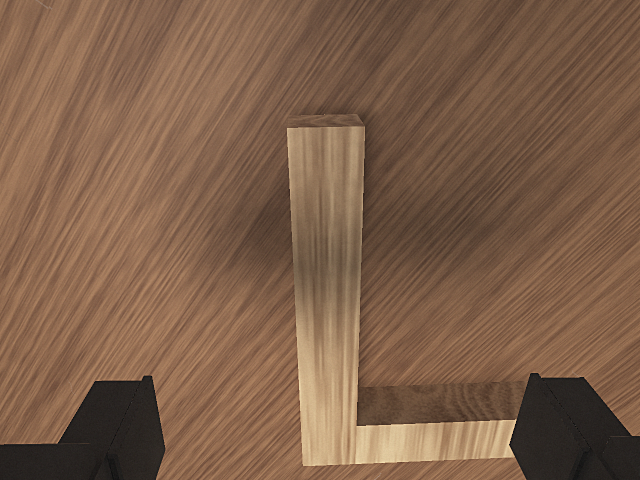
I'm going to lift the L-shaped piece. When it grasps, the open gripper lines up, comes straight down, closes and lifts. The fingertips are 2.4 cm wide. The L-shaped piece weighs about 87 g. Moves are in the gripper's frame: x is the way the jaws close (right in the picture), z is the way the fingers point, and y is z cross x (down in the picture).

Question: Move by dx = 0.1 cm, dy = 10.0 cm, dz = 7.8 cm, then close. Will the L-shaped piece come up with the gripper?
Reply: No.

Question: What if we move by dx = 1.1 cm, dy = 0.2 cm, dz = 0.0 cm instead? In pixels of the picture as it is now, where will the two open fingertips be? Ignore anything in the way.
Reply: [207, 419] and [560, 415]
